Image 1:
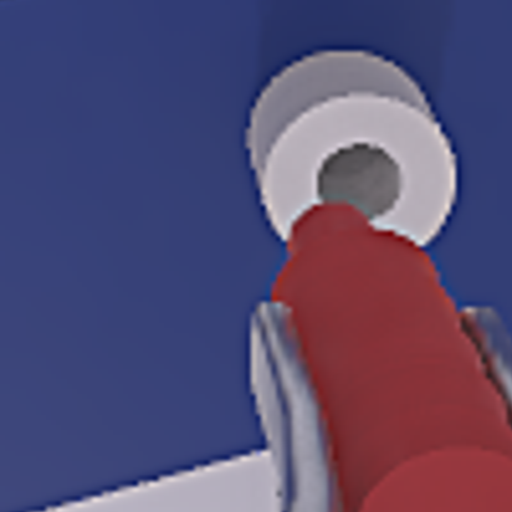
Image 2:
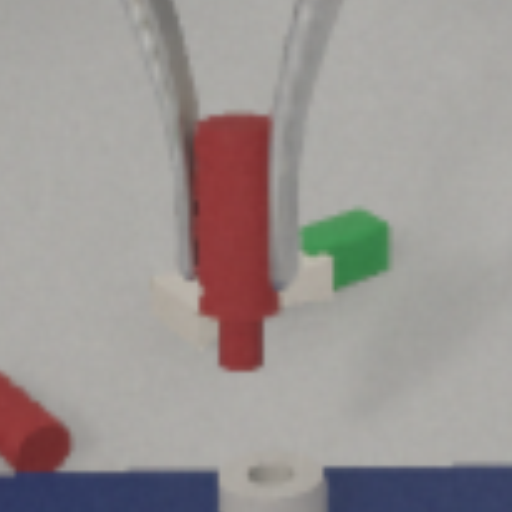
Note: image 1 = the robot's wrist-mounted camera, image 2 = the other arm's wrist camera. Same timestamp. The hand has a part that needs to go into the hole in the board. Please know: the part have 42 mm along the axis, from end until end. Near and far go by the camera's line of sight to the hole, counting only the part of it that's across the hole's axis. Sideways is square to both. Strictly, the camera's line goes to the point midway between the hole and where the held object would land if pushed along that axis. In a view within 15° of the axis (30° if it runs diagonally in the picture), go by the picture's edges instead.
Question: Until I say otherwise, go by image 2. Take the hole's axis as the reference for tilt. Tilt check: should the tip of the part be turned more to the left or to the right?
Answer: right
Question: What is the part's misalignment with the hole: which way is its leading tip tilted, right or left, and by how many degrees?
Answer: Left, 2 degrees
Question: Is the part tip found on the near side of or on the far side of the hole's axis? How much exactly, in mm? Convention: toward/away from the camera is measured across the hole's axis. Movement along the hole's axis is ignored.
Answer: 5 mm to the far side
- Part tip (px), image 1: [330, 239]
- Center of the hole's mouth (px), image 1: [359, 183]
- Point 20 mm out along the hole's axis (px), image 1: [400, 284]
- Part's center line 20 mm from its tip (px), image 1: [380, 356]
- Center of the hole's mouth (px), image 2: [270, 473]
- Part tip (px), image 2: [241, 363]
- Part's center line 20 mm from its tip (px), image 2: [239, 251]
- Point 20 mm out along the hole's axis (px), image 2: [265, 365]
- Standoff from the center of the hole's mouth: 18 mm
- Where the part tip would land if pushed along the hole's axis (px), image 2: [246, 461]
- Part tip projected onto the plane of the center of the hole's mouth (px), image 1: [299, 151]
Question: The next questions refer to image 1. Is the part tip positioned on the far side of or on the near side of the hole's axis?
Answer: Near side
